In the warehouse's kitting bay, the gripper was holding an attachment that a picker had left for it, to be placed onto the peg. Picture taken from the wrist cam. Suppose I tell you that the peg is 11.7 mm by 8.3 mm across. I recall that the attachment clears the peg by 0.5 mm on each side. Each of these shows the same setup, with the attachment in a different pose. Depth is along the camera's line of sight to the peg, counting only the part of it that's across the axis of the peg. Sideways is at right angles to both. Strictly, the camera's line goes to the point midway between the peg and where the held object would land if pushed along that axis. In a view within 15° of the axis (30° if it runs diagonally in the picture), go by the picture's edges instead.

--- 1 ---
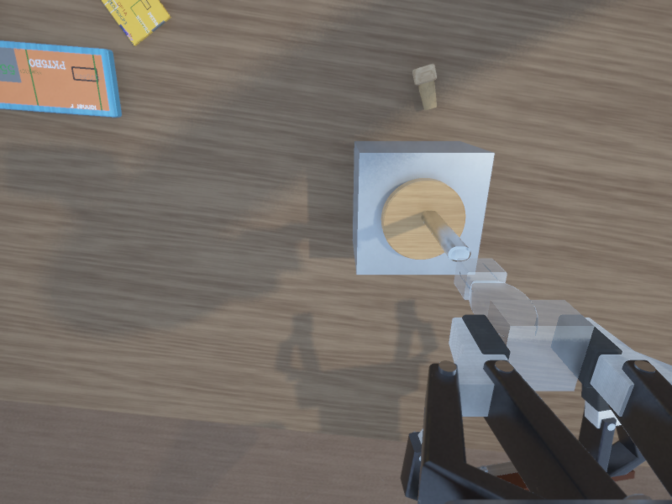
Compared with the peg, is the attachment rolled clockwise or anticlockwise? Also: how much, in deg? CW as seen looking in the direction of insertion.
0.0°

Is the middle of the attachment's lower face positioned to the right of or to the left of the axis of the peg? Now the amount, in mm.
0.0 mm

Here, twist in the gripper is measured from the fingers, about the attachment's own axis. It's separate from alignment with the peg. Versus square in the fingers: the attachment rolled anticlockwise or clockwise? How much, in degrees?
0.0°

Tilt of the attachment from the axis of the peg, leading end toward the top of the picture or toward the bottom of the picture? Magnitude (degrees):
0.0°
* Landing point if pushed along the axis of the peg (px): (460, 254)
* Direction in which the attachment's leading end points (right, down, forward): [0.00, -0.38, 0.92]

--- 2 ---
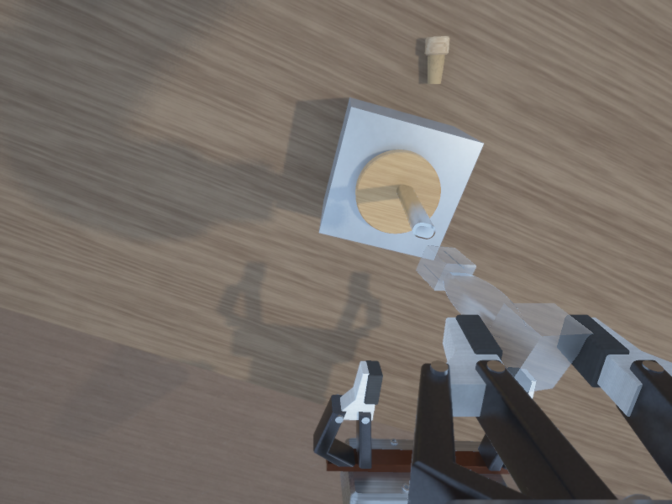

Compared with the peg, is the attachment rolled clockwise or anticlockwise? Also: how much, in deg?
1.4° clockwise

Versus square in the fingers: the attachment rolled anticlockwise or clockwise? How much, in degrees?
16.7° clockwise

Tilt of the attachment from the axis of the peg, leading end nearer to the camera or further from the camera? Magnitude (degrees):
15.3° nearer
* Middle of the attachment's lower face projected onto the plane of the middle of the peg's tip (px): (424, 236)
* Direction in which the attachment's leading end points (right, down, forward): [-0.34, -0.51, 0.79]

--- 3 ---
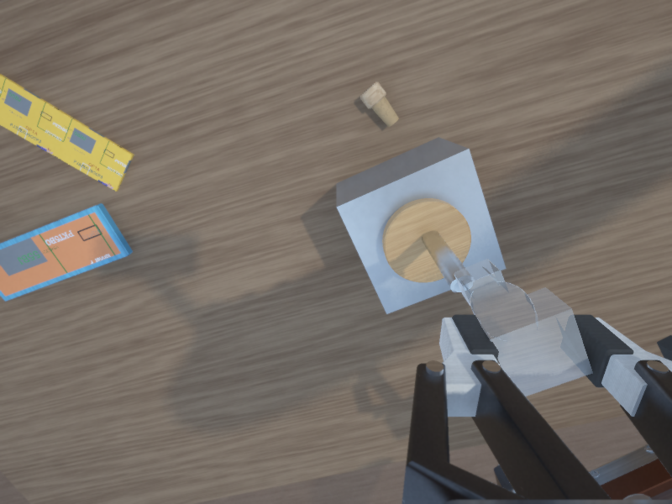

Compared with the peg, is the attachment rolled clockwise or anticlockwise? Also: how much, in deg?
1.7° anticlockwise

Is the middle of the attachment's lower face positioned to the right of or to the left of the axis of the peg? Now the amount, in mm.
6.6 mm right

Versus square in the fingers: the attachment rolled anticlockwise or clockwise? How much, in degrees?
26.1° anticlockwise

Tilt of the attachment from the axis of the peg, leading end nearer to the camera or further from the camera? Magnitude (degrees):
4.2° further
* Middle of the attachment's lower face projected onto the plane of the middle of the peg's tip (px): (473, 275)
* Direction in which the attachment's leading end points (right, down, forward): [0.03, -0.32, 0.95]
